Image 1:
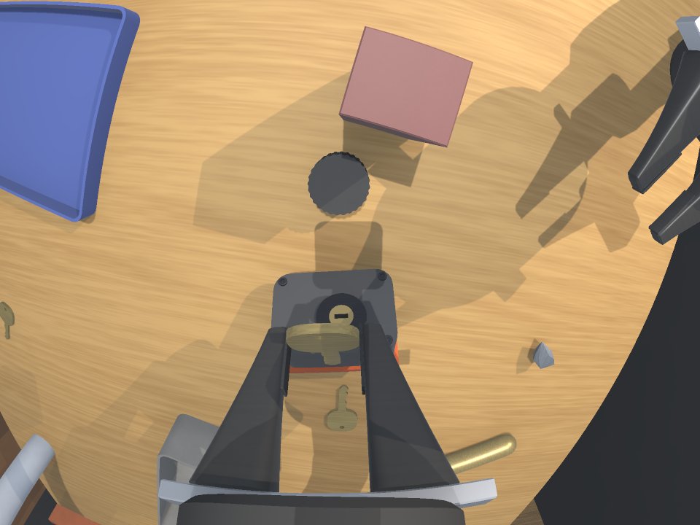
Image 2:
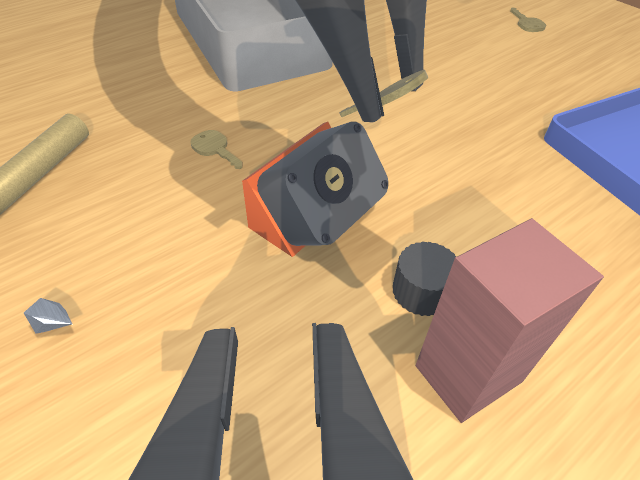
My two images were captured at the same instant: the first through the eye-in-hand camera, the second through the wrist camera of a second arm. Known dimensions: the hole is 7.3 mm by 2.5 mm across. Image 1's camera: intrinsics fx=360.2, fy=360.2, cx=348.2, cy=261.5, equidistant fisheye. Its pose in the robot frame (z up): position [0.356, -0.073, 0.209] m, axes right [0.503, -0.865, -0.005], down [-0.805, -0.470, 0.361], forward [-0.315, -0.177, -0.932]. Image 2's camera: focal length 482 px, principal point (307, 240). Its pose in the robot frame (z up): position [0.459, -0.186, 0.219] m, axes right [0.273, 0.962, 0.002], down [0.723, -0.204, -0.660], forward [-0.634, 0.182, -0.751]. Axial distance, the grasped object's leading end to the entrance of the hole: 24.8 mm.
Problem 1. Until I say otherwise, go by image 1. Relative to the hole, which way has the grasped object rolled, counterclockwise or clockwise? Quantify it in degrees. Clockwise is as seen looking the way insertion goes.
0.0 degrees
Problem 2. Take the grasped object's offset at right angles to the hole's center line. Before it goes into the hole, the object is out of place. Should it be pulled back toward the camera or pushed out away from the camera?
Pushed out
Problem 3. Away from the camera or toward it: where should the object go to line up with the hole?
Away from it
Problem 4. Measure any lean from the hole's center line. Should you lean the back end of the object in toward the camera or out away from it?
away
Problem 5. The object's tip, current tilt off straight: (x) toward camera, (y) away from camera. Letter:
y
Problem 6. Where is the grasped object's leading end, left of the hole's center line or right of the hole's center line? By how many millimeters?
Left, 9.3 mm
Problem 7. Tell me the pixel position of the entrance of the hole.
(341, 316)
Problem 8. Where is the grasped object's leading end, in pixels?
(333, 362)
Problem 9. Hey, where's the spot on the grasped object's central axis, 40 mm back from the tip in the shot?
(322, 337)
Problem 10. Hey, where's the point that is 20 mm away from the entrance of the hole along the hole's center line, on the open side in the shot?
(338, 300)
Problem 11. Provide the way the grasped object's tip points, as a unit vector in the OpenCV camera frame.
[0.05, 0.47, 0.88]
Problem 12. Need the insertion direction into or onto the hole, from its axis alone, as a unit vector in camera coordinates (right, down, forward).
[0.05, 0.51, 0.86]
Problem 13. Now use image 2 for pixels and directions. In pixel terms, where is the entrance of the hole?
(334, 179)
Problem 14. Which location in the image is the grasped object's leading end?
(341, 113)
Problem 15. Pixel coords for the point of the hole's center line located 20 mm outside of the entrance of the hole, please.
(359, 174)
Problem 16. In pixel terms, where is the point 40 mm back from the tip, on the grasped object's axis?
(401, 87)
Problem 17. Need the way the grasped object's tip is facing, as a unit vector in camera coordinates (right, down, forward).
[-0.57, 0.06, 0.82]
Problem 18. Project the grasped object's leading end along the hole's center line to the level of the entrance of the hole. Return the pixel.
(310, 124)
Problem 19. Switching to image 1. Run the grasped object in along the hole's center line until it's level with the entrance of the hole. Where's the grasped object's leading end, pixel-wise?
(337, 374)
